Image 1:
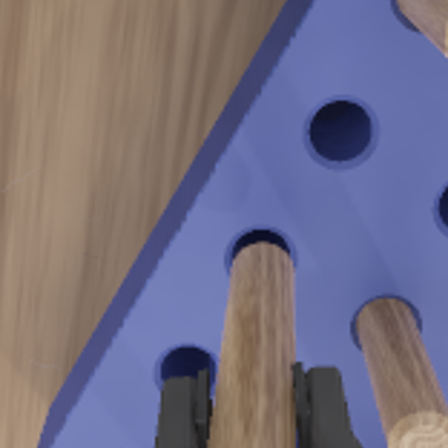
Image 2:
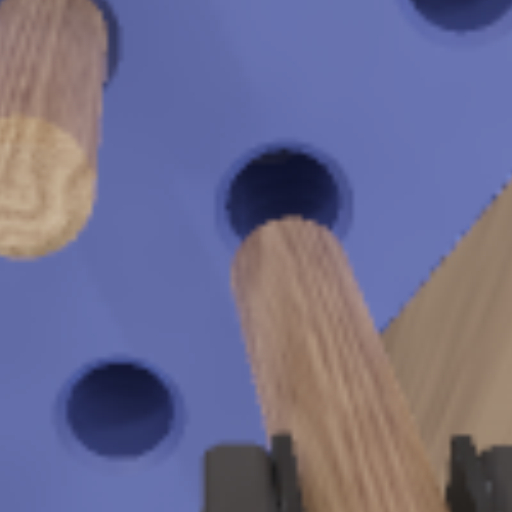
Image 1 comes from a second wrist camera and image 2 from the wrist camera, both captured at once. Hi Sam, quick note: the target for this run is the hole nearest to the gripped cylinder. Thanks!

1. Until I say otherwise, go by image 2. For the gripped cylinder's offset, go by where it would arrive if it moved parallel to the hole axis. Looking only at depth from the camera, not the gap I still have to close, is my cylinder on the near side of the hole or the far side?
It's on the far side.
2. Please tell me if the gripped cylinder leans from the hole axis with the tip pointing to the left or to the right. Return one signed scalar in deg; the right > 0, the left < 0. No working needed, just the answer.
-2.9
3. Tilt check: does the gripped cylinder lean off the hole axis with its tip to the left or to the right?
left
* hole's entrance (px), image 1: (261, 259)
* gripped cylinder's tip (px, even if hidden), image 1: (263, 269)
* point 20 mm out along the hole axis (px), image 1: (264, 302)
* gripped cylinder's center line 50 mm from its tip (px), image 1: (254, 405)
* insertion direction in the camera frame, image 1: [0.00, -0.40, 0.92]
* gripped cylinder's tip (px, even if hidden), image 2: (287, 268)
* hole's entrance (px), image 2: (284, 208)
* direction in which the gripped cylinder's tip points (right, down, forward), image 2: [-0.06, -0.46, 0.88]
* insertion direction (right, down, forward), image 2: [-0.01, -0.46, 0.89]
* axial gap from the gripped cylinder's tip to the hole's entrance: 10 mm
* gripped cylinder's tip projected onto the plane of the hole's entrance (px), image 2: (280, 230)
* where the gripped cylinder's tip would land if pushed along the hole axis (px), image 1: (261, 248)
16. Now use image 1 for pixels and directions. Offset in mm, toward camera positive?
2 mm
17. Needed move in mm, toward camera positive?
-2 mm
